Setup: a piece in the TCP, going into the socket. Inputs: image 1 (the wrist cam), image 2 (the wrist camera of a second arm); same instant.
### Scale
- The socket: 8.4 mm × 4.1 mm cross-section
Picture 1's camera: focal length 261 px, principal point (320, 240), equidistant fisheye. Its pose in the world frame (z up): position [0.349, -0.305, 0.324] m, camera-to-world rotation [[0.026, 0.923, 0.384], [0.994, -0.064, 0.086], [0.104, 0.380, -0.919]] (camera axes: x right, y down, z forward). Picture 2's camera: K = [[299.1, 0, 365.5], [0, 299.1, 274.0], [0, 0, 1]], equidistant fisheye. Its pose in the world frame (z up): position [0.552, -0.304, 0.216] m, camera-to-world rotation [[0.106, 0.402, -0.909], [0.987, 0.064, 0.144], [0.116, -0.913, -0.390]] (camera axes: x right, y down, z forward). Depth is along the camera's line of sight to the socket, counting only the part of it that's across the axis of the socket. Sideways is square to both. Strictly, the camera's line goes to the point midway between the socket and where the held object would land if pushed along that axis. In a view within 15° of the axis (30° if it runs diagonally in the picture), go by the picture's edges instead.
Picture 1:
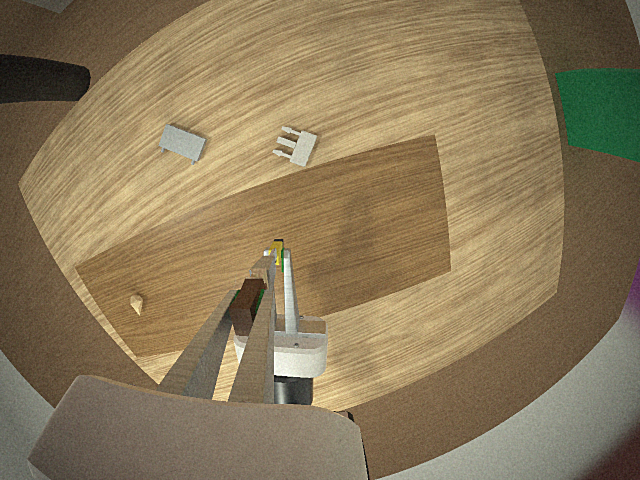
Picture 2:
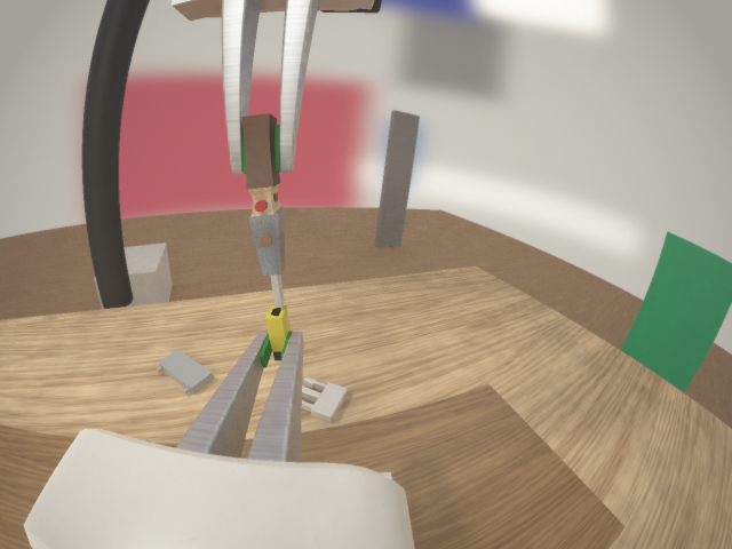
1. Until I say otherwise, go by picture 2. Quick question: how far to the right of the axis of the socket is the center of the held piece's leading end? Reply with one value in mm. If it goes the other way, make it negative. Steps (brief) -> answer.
Leading end at (279, 304), socket at (276, 311)
Gap along the axis ≈ 1.2 mm
Pushed straight in, it lands at (280, 306)
Its miss has a component of 5.0 px right
Scale that way ≈ 2.14 px/mm
Offset = 5.0 / 2.14 = 2.3 mm
Answer: 2.3

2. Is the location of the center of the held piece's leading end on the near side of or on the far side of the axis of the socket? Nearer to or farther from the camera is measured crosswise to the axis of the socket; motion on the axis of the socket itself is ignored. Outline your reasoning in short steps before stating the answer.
Picture 2: leading end at (279, 304), socket at (276, 311)
Picture 1: leading end at (274, 252), socket at (273, 257)
Let g be the gap along the axis, d the offset away from picture 2's camera, and s the offset to the right in picture 2
s ≈ 2.3 mm
In picture 2 it looks 3.0 mm out along the axis: 0.88 g + 0.47 d = 3.0
In picture 1 it looks -3.6 mm out along the axis: 0.47 g - 0.66 d - 0.58 s = -3.6
Solving: g = 1.1 mm, d = 4.2 mm
Answer: far side
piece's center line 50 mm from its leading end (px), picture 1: (258, 287)
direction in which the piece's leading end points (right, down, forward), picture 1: [0.04, -0.37, 0.93]
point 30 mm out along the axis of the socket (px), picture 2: (266, 248)
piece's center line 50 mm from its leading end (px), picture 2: (265, 195)
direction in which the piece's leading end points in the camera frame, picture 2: [0.02, 0.92, 0.39]
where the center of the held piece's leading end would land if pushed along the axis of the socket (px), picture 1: (274, 252)

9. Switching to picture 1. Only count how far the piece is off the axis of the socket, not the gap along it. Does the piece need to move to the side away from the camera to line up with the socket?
Yes

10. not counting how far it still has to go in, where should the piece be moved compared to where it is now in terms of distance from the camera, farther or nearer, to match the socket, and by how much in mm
farther, 4.7 mm
